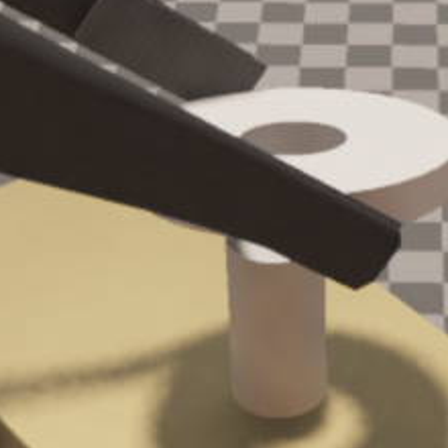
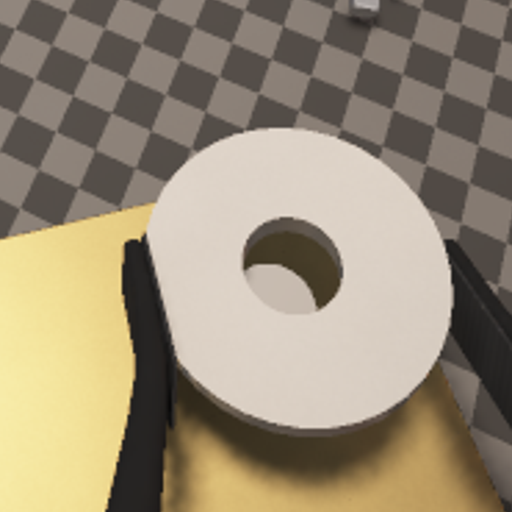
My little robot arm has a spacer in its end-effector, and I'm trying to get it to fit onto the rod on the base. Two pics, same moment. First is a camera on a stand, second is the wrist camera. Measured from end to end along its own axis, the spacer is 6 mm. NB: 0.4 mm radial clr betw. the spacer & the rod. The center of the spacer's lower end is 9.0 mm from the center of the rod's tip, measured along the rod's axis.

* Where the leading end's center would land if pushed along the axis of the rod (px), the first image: (295, 233)
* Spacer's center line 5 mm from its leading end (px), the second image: (291, 267)
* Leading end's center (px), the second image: (290, 278)
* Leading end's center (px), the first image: (294, 180)
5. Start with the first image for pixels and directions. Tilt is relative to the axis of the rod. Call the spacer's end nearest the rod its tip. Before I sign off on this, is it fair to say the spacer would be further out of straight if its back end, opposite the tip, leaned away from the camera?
Yes
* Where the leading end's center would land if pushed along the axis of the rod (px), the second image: (277, 291)
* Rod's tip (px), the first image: (274, 233)
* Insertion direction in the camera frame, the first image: [0.02, 0.77, 0.64]
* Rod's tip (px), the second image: (273, 308)
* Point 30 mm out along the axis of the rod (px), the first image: (269, 46)
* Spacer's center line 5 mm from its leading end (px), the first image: (293, 146)
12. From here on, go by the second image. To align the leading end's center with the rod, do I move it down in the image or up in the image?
Down
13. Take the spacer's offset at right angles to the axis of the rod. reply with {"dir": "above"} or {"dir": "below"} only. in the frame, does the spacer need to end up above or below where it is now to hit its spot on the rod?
{"dir": "below"}
